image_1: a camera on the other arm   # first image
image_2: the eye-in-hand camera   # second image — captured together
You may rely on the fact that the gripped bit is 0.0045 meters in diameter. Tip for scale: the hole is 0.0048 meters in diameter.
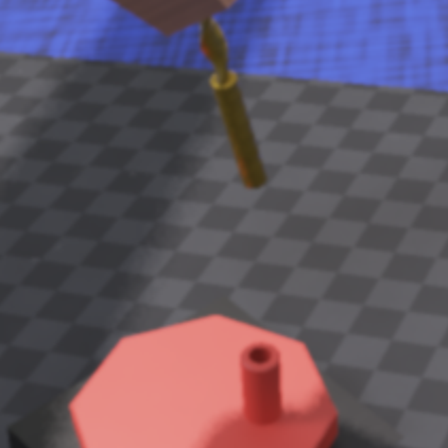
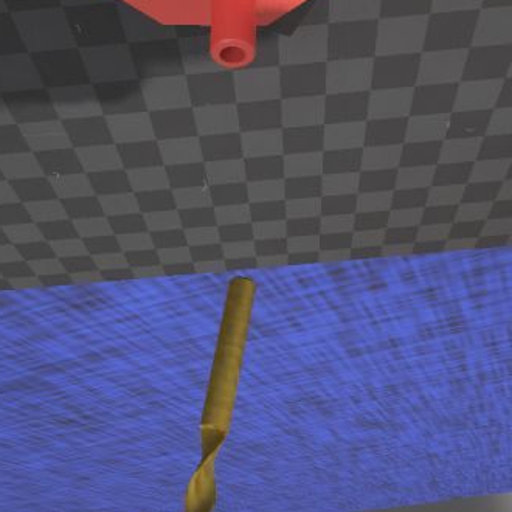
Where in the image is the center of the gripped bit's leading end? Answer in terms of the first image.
(255, 182)

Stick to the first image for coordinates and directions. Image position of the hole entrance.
(260, 355)

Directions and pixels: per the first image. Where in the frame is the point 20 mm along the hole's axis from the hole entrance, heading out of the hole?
(256, 282)

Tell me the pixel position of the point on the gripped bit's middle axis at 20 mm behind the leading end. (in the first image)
(230, 100)

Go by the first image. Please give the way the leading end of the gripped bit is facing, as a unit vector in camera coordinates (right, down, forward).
[0.13, 0.61, 0.78]

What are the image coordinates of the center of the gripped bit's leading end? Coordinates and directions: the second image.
(243, 281)

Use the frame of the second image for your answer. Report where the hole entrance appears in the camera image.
(232, 55)

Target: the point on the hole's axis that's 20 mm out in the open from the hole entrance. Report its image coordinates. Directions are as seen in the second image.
(231, 155)

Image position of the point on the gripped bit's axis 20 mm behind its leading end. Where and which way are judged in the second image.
(220, 398)

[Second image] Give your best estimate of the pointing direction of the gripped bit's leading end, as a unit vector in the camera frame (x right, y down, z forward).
[0.17, -0.91, 0.37]

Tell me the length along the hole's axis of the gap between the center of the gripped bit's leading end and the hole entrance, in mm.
43.0

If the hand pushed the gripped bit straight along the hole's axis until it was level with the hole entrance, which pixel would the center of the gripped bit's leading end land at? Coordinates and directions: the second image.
(245, 53)

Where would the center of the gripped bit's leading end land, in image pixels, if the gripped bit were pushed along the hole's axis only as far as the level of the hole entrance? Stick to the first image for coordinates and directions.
(263, 347)

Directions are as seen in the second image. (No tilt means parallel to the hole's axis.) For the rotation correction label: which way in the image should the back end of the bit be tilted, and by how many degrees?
Right, 10°

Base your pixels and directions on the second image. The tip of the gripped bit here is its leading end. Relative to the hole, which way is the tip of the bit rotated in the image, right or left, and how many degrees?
Right, 10 degrees

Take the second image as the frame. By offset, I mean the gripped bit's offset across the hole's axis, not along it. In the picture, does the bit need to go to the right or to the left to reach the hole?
It needs to go to the left.

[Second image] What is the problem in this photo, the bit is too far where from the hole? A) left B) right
B

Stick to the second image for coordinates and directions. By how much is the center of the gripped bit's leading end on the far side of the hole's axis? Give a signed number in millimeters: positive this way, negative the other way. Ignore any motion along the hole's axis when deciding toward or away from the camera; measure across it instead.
-0.4

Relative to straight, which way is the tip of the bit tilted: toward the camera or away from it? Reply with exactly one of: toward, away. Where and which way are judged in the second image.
away

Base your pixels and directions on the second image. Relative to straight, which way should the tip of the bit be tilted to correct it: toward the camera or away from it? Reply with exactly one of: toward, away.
toward
